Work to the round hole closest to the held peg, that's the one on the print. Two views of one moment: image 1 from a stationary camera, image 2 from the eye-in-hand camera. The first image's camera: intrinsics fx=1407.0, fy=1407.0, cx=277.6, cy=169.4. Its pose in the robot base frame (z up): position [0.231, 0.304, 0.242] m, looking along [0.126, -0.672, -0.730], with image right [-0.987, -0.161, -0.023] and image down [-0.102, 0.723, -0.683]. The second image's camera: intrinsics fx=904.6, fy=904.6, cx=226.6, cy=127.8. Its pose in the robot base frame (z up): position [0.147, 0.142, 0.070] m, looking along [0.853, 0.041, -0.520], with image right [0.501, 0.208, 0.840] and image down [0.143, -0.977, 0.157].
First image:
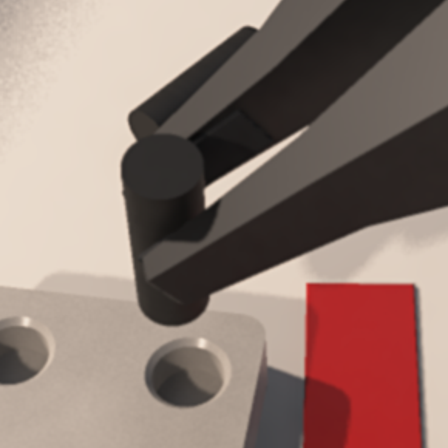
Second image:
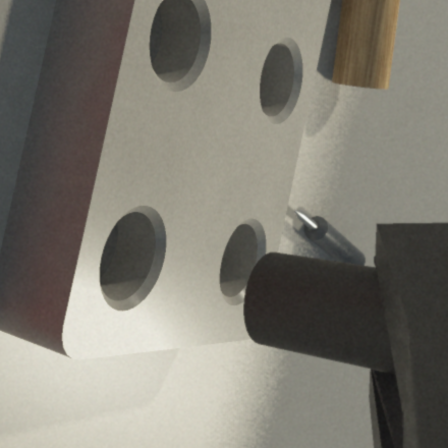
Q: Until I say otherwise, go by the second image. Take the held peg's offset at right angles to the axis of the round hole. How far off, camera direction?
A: 1 mm too far from the camera.

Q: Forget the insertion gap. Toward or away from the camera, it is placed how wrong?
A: Too far away from the camera

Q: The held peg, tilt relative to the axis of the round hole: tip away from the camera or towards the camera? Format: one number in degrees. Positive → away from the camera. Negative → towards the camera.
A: 4

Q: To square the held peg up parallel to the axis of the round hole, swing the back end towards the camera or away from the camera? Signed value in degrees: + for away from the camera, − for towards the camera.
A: 4

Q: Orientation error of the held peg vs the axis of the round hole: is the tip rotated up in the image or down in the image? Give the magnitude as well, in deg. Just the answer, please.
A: Down, 5°

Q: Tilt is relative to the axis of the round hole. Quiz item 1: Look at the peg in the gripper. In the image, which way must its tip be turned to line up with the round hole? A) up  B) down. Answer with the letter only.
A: A
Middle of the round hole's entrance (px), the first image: (187, 372)
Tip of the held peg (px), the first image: (173, 295)
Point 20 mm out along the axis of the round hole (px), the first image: (181, 320)
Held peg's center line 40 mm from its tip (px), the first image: (163, 186)
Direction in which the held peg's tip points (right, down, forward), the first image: [-0.01, 0.60, 0.80]
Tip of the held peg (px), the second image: (268, 298)
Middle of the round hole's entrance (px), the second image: (134, 258)
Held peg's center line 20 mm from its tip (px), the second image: (374, 317)
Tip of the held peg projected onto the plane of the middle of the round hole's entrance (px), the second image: (137, 259)
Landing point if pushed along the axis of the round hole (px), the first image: (183, 371)
